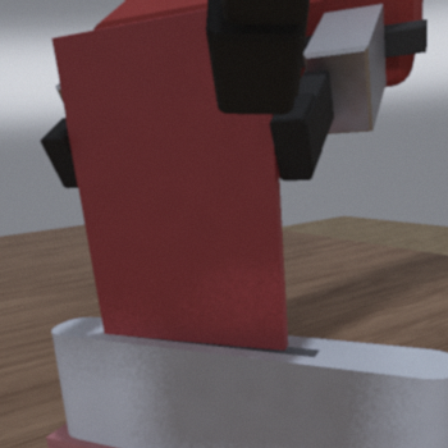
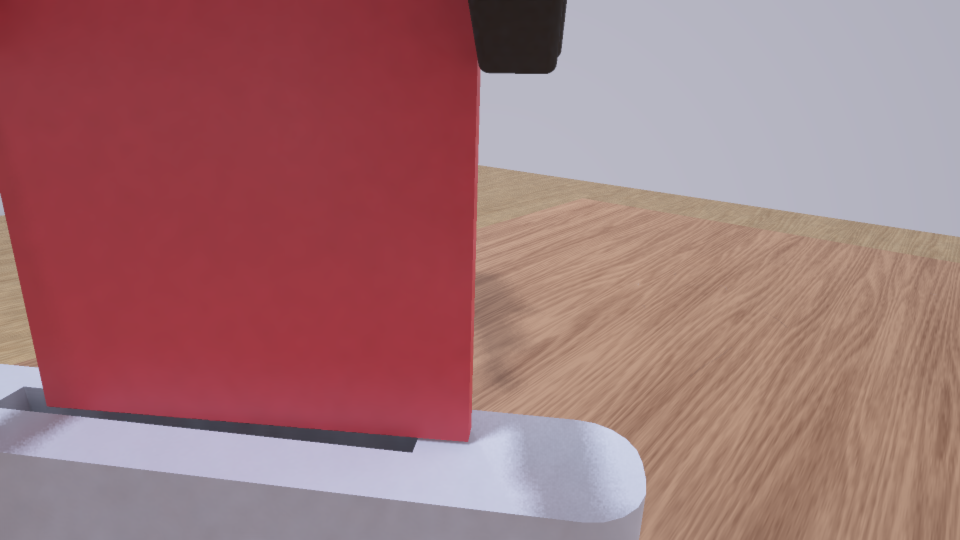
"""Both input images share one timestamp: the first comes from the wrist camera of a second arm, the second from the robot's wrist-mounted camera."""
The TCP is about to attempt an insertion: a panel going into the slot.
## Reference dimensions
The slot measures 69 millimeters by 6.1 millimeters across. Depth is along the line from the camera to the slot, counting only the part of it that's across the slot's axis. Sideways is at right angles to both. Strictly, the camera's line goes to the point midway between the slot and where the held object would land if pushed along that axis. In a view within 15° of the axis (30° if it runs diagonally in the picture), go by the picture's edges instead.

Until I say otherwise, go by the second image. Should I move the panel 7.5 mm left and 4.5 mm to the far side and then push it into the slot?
No. Tilt the panel's rear end 3° to the near side, pivoting on its lower end. Roll it 2° clockwise, as seen from its rear end. Then make that move, and push it straight in.
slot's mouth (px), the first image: [214, 342]
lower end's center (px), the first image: [190, 339]
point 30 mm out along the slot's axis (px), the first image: [208, 252]
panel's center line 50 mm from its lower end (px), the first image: [172, 188]
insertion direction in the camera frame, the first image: [0.07, 0.95, 0.29]
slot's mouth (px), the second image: [201, 416]
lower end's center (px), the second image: [256, 417]
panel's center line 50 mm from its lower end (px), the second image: [222, 75]
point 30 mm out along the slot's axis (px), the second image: [168, 230]
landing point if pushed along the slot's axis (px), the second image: [256, 419]
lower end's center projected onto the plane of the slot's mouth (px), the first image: [190, 340]
